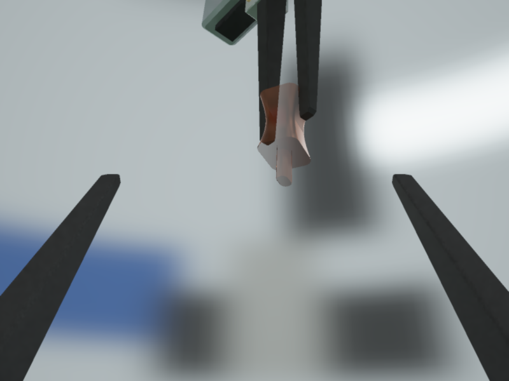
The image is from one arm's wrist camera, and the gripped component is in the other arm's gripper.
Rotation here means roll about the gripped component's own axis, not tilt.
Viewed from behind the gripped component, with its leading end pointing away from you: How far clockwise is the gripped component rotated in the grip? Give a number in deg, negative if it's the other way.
-24

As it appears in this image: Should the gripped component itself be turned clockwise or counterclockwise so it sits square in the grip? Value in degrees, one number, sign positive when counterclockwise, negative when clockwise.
24

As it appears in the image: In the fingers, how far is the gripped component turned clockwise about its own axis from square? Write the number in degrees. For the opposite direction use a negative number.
24

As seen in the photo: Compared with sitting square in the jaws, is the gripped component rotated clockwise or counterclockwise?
clockwise
